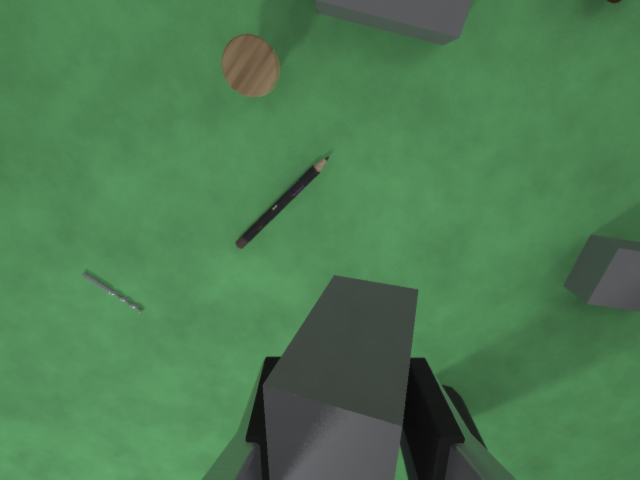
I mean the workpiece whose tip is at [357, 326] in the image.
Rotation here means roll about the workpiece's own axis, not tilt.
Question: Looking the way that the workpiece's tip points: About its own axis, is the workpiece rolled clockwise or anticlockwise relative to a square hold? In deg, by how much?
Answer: 19 deg anticlockwise
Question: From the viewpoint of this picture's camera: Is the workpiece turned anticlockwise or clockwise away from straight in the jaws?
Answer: Clockwise
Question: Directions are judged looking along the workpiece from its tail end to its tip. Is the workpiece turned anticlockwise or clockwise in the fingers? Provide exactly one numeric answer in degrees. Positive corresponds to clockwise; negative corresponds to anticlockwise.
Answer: -19
